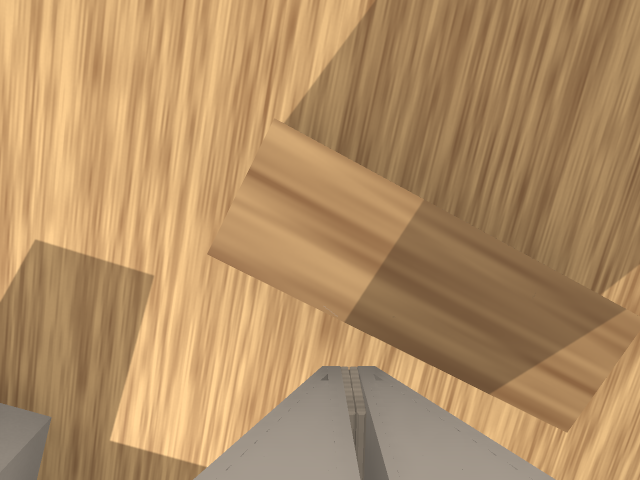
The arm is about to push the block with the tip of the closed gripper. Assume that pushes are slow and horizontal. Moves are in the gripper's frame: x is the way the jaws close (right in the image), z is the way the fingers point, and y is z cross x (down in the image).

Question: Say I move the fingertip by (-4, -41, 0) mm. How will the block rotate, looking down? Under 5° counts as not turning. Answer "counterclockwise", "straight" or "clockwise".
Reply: clockwise

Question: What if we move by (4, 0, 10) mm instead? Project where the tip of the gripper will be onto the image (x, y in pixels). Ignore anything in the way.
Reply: (358, 376)

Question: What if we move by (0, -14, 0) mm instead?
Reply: (349, 346)

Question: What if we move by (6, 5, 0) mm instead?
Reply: (370, 415)

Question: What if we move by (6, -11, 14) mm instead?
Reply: (364, 338)
